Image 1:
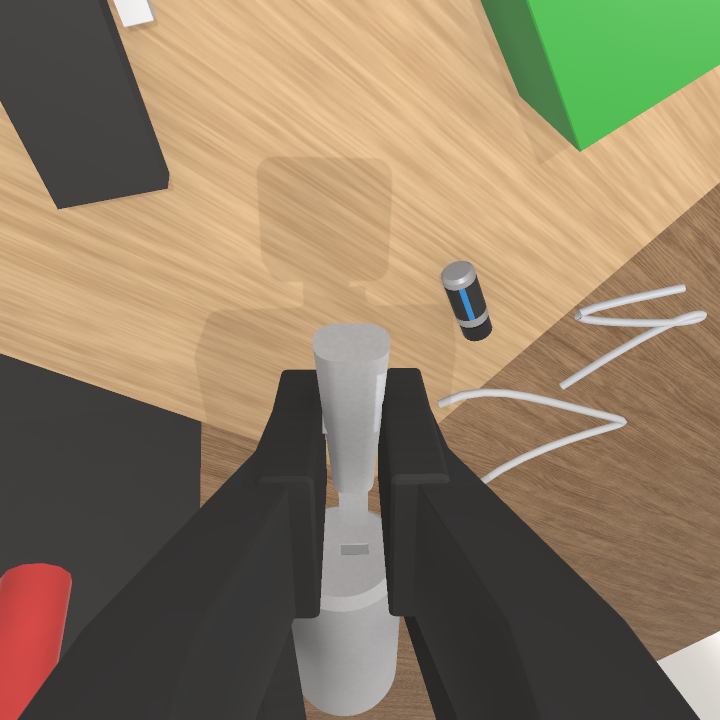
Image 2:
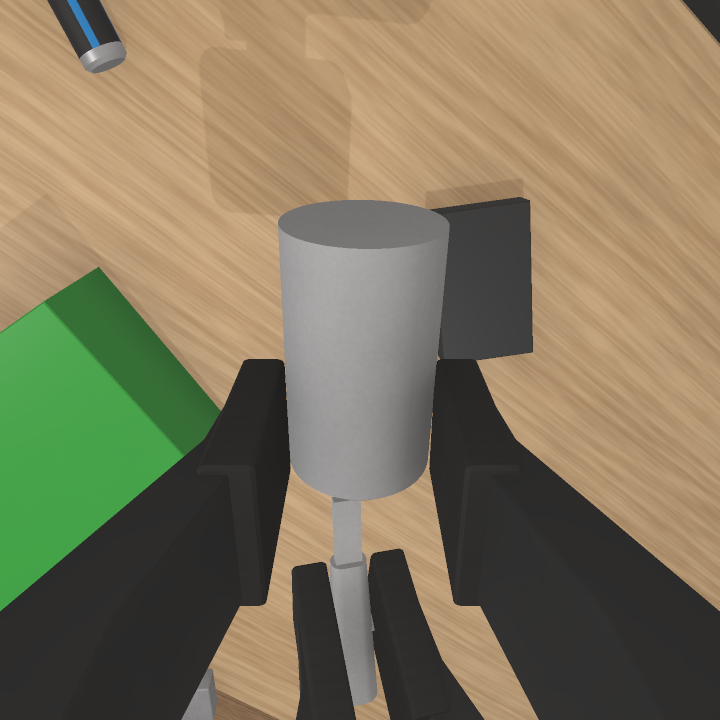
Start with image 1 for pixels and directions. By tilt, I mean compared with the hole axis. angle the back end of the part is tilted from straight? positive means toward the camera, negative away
+10.2°

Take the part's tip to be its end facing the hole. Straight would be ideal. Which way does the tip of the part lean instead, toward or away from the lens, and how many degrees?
Away from the lens, 10.2°

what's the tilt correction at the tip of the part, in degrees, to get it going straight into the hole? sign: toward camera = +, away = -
+10.2°
